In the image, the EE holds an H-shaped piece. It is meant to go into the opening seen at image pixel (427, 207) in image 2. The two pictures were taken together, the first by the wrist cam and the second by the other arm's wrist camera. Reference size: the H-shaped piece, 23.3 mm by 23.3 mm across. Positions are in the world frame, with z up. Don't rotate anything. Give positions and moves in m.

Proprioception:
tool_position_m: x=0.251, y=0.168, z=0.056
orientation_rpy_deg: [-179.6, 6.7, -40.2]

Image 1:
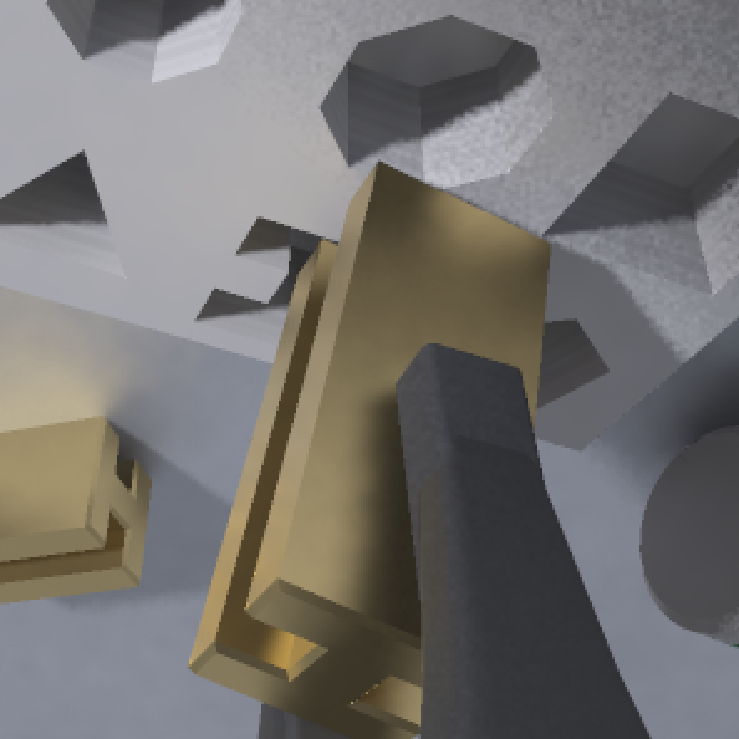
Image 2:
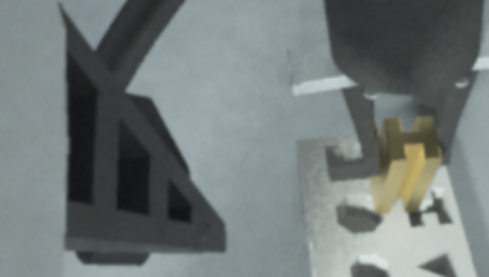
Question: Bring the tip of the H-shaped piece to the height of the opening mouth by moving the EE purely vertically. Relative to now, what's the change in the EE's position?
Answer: x=0.000, y=0.000, z=-0.004
